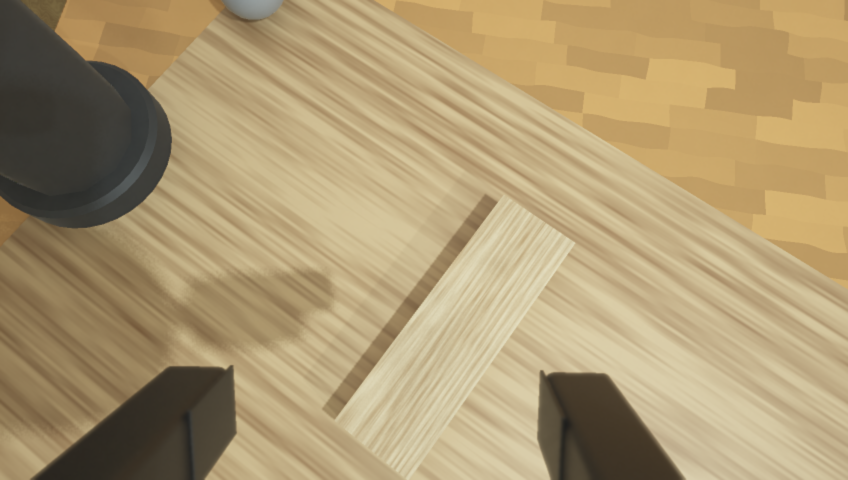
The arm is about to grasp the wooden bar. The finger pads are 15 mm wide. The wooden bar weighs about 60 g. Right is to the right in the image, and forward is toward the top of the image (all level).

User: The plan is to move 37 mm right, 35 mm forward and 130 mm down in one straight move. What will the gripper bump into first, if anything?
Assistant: Nothing

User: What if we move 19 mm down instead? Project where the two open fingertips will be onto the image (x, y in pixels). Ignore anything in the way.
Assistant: (262, 399) and (524, 404)

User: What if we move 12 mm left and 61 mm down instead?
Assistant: (264, 400) and (465, 404)
